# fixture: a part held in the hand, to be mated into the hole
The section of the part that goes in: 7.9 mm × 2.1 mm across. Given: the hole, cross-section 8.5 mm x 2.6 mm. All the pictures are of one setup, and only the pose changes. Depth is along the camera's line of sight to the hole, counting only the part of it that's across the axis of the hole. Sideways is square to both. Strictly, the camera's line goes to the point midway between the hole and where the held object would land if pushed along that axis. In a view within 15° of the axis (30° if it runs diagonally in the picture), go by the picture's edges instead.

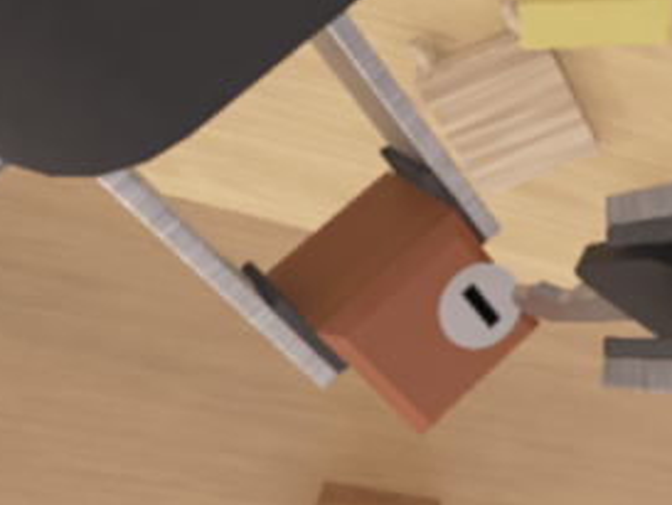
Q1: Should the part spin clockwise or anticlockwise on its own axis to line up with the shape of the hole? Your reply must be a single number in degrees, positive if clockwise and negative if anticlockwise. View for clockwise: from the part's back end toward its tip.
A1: 14
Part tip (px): (523, 303)
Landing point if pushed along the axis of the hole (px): (492, 281)

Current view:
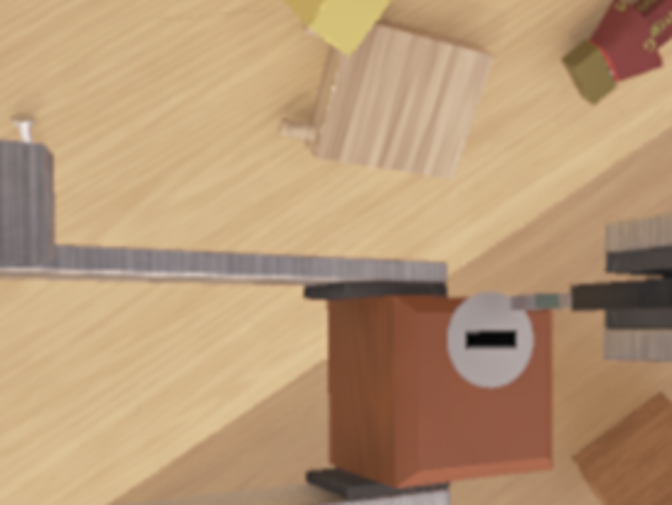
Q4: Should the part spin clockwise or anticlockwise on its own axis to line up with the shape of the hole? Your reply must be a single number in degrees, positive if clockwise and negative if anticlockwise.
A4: 1
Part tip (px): (523, 303)
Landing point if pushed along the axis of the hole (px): (514, 303)

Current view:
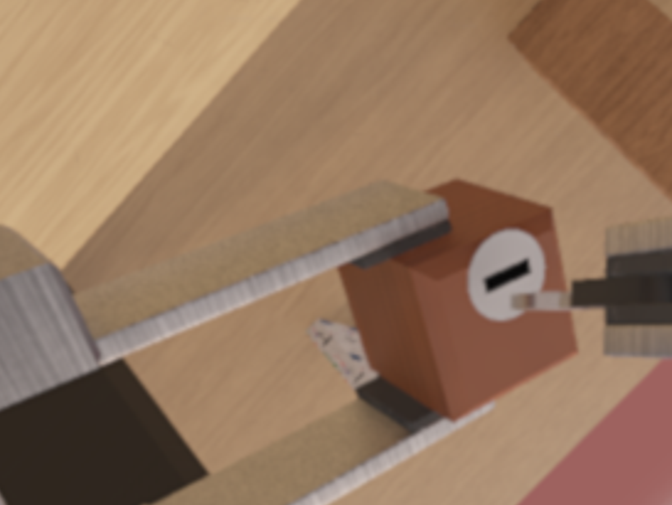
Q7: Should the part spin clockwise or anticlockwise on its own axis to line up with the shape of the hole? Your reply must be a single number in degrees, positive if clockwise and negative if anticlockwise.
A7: -26
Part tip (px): (523, 303)
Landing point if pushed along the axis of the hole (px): (498, 291)

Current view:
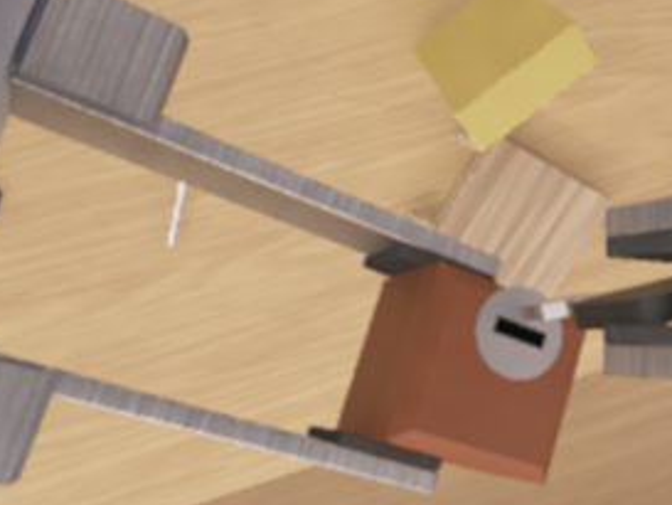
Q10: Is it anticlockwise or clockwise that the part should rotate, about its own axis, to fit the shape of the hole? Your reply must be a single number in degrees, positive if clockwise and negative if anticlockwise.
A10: 33
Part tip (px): (533, 309)
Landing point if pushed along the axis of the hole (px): (526, 310)

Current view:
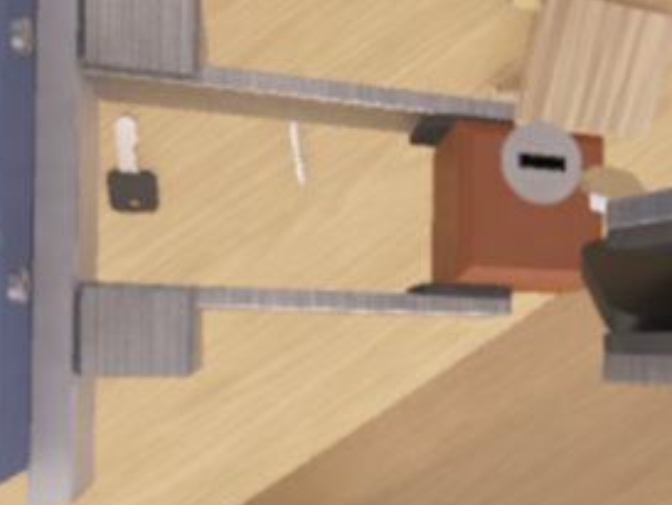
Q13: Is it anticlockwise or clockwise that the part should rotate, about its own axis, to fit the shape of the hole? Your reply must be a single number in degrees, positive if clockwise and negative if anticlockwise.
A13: 8
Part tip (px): (600, 172)
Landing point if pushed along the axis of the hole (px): (555, 196)

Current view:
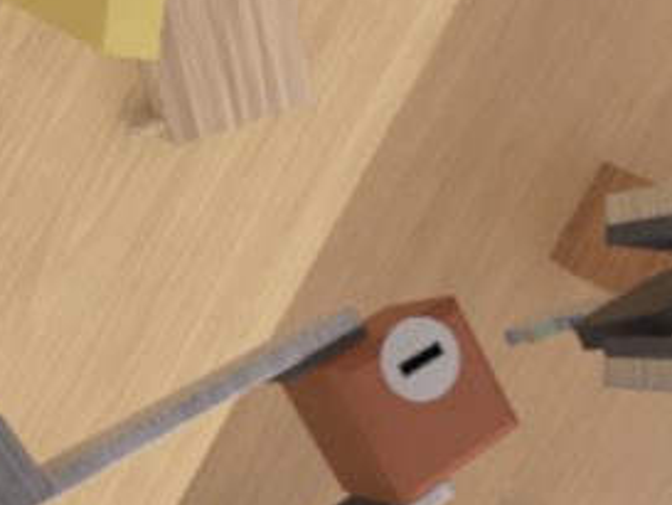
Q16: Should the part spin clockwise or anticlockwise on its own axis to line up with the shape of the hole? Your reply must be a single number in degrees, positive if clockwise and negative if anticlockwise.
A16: -3
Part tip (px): (514, 330)
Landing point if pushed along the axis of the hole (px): (433, 338)

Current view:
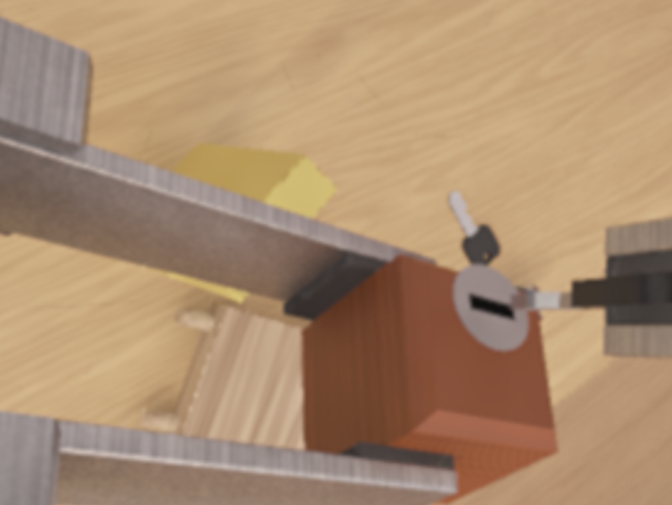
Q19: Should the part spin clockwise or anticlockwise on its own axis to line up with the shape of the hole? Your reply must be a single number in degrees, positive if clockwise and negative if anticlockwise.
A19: 8
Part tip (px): (523, 303)
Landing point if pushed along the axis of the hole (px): (501, 316)

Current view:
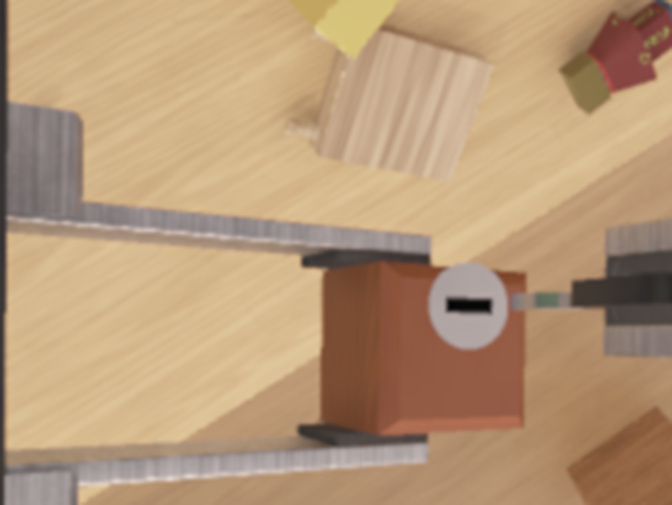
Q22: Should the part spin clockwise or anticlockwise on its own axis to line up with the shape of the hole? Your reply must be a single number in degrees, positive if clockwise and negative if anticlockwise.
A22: 0
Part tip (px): (523, 303)
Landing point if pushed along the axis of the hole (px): (469, 305)
